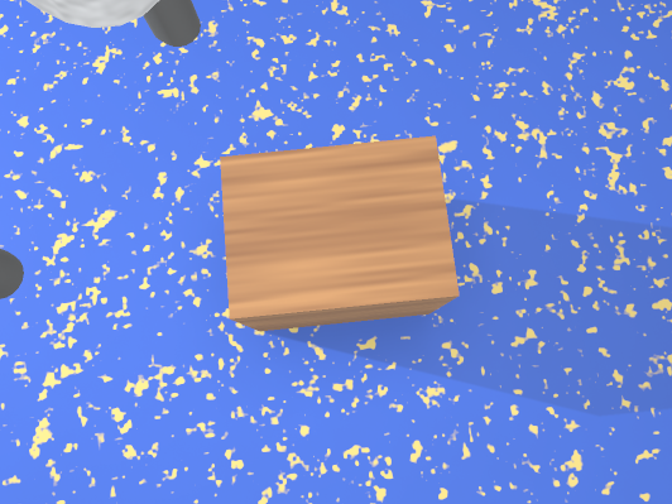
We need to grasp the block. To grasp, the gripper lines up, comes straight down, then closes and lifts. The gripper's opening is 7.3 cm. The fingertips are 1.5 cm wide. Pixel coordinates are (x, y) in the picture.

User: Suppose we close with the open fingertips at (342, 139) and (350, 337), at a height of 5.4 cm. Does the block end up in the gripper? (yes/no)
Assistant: yes
